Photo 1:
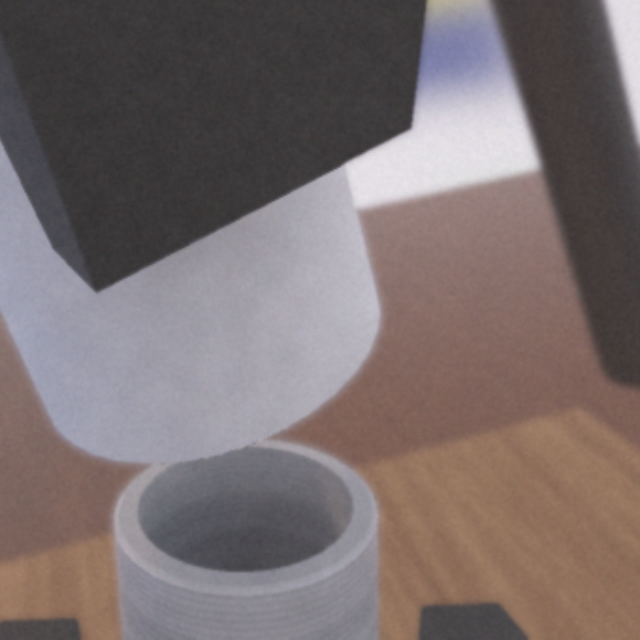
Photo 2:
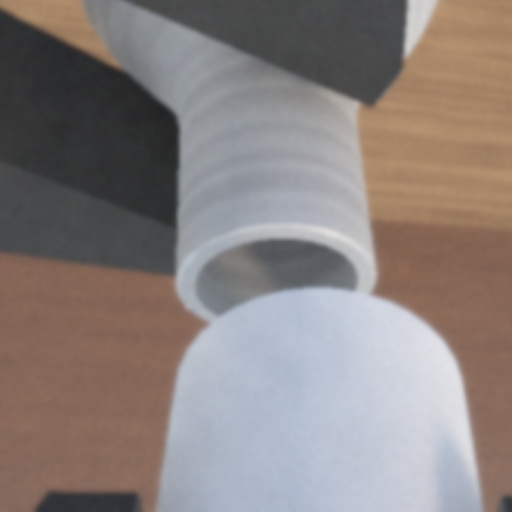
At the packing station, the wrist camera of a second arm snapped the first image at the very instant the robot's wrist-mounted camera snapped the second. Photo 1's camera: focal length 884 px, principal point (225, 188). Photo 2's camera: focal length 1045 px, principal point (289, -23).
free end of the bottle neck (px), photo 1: (244, 502)
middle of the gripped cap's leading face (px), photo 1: (210, 340)
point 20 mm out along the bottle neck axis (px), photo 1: (233, 219)
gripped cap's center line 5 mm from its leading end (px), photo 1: (189, 280)
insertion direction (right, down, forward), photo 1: [0.04, 0.97, 0.23]
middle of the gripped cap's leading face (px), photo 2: (318, 397)
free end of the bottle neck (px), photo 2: (276, 285)
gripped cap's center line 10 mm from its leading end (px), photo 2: (319, 504)
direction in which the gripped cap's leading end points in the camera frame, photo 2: [0.02, -0.42, 0.91]
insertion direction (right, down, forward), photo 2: [-0.05, -0.67, 0.74]
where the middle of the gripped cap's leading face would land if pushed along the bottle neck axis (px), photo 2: (309, 279)
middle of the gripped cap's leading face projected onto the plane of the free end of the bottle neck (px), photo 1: (217, 484)
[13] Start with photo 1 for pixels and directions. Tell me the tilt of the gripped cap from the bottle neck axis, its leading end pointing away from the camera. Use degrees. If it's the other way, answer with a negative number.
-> 12
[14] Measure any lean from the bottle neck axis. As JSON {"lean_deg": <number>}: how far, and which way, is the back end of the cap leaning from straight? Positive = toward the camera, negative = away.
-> {"lean_deg": 12}
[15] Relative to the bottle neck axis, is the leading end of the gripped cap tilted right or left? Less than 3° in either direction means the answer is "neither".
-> right
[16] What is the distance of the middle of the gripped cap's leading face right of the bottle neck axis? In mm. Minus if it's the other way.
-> -2
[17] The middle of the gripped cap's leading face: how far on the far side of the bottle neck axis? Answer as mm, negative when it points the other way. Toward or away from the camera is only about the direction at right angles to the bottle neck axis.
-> 2
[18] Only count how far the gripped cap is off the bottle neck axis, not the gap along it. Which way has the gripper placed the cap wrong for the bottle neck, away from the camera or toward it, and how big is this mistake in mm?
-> Away from the camera, 2 mm.
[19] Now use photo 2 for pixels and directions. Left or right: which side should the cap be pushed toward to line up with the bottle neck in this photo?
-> left
